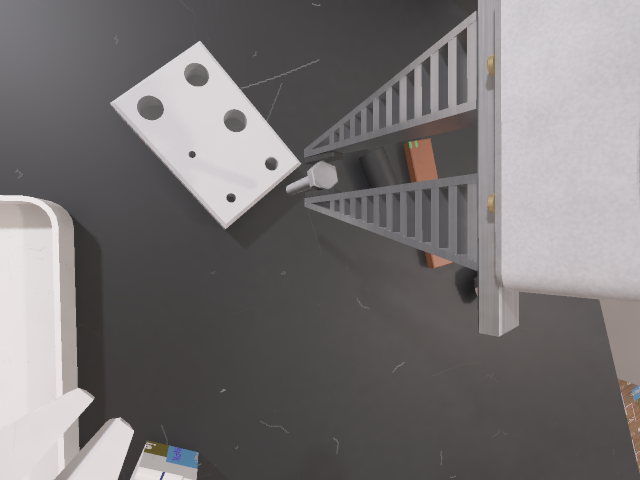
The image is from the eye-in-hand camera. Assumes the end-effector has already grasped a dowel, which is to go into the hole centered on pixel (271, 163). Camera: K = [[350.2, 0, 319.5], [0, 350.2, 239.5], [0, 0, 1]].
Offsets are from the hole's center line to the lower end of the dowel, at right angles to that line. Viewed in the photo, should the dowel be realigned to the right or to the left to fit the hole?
Left
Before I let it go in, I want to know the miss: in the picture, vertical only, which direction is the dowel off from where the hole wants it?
Down
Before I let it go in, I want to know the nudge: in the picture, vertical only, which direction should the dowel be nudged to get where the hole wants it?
Up
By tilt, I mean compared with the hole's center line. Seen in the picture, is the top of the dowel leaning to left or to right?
right
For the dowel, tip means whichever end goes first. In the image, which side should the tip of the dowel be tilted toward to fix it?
Right
